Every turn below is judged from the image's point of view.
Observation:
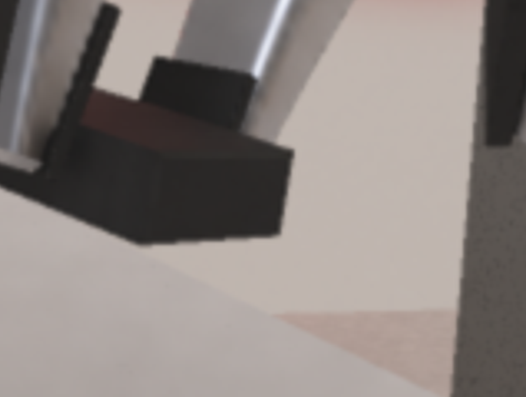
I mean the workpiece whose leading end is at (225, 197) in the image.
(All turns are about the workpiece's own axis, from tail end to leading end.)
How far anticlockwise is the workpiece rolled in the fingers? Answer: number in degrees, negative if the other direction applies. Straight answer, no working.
16.9
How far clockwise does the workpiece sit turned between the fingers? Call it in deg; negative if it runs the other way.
-16.9
